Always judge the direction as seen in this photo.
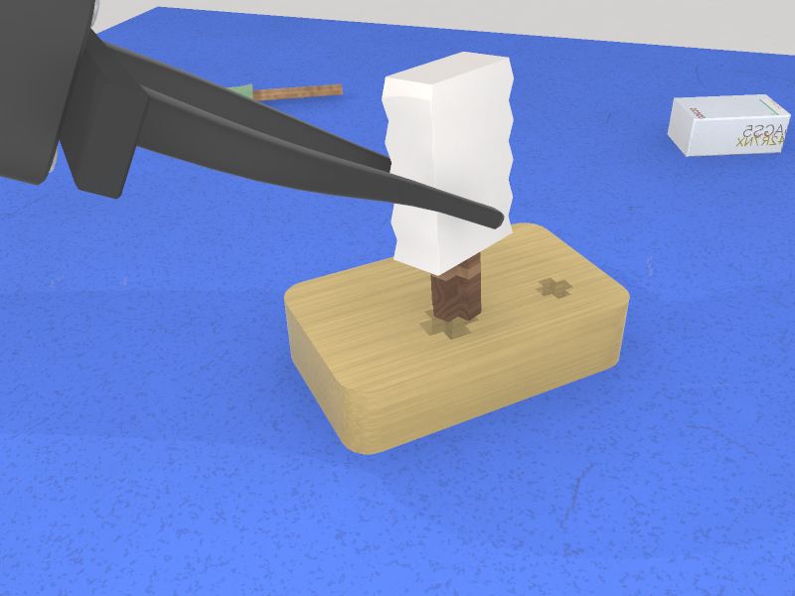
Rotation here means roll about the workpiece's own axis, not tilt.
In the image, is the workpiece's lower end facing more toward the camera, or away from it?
away
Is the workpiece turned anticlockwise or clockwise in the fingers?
anticlockwise
